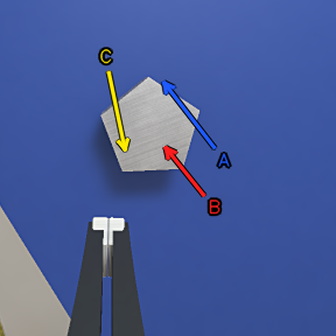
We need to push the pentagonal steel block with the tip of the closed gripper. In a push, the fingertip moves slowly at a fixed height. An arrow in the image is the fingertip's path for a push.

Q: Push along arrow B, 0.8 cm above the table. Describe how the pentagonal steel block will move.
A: It slides along with almost no turn.
